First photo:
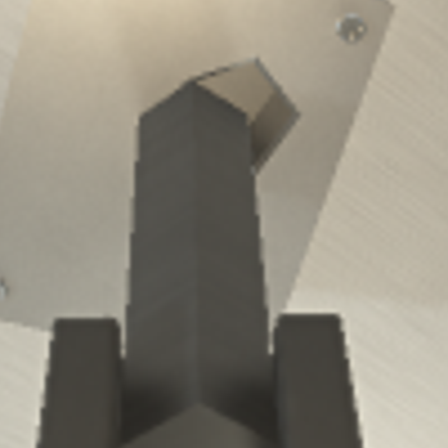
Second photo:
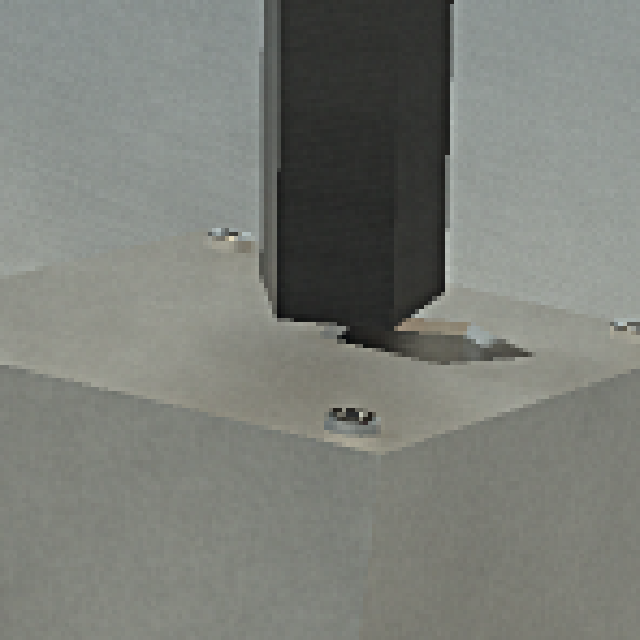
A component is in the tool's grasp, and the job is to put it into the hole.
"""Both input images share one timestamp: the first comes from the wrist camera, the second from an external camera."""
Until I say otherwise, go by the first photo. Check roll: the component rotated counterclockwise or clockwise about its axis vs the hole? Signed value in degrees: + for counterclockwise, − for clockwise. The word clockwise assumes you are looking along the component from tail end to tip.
18

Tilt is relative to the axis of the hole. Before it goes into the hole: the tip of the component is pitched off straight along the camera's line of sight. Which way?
Toward the lens

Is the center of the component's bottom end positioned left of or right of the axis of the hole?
Left

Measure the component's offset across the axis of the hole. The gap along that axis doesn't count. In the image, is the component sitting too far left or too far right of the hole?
Left
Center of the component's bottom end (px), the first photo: (193, 130)
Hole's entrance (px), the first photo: (236, 117)
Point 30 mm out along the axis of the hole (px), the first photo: (259, 180)
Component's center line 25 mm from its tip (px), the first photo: (195, 217)
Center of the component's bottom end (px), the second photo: (347, 295)
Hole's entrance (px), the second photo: (421, 338)
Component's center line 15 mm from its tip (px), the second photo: (350, 134)
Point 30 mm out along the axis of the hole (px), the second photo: (461, 1)
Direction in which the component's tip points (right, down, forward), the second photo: [-0.07, 0.87, 0.49]
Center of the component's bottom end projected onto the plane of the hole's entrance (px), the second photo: (343, 328)
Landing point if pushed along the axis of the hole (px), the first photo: (192, 125)
